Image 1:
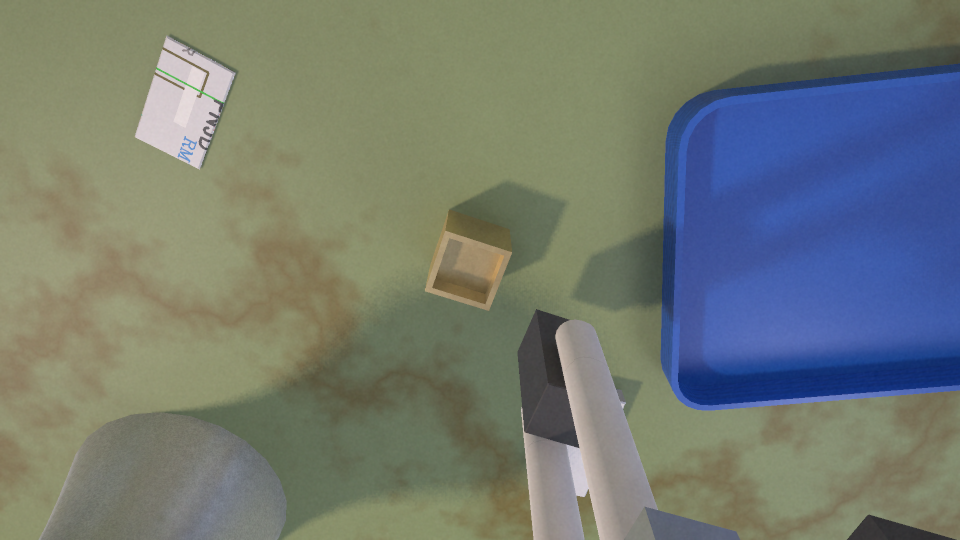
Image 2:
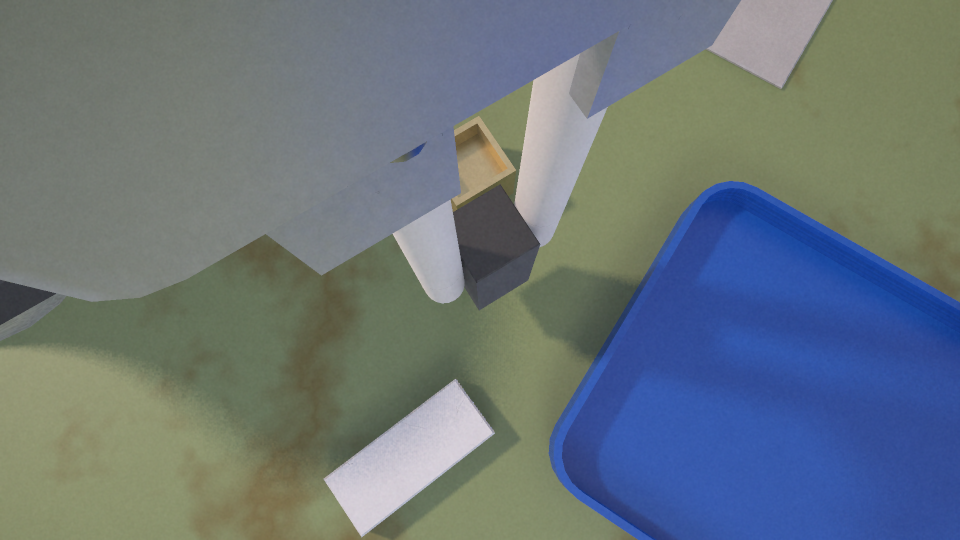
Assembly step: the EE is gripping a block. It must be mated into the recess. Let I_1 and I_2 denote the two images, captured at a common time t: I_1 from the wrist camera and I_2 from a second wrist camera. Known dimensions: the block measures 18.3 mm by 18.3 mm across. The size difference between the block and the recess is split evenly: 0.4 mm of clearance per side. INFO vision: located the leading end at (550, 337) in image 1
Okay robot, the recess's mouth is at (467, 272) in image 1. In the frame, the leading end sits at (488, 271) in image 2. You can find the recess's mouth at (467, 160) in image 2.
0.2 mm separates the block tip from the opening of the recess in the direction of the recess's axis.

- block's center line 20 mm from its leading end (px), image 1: (556, 369)
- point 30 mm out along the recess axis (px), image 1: (465, 315)
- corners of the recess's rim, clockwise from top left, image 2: (428, 151), (477, 123), (507, 168), (458, 197)
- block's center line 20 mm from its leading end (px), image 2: (488, 256)
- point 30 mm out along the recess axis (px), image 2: (464, 117)
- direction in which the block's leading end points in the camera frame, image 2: [0.01, 0.22, 0.98]
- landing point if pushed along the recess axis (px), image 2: (488, 271)
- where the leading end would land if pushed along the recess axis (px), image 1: (550, 337)

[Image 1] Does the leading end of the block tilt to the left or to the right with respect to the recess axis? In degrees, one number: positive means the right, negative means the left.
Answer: 0

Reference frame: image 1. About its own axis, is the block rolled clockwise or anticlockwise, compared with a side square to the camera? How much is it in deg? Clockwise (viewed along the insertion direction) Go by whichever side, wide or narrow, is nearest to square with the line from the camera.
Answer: clockwise, 31°

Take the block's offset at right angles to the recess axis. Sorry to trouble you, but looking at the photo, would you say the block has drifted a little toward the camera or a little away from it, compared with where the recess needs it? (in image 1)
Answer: away

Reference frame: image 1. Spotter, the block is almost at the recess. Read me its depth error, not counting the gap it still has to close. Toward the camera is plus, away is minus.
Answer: -28.1 mm
